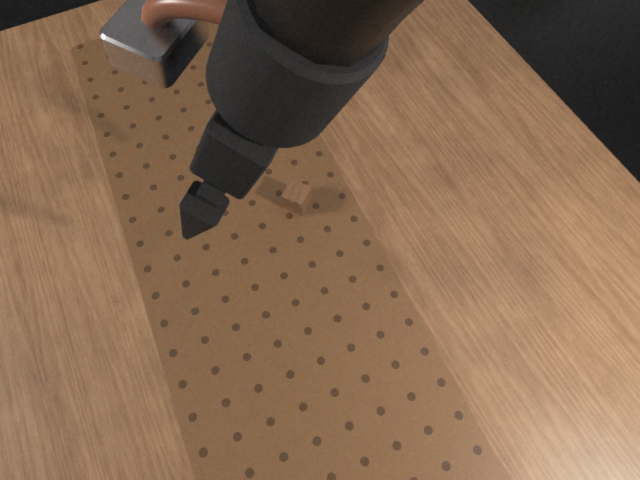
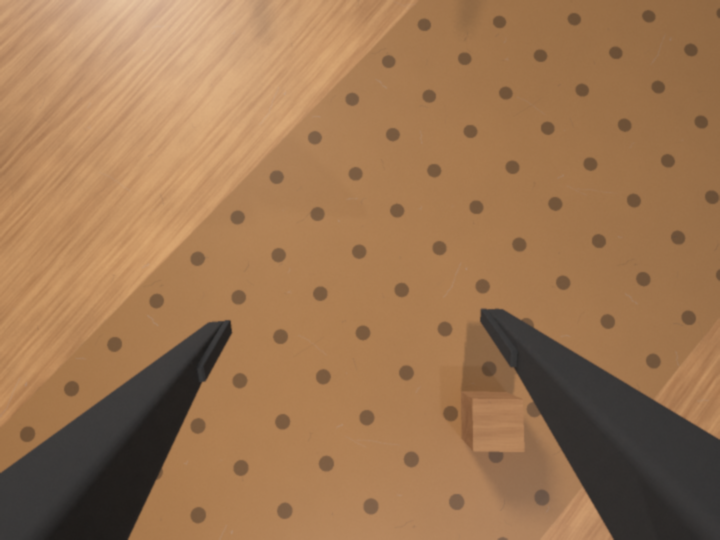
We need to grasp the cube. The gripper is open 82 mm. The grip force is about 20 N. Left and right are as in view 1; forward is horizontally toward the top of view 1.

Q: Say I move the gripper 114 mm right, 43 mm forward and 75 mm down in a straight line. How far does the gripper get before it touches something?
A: All the way
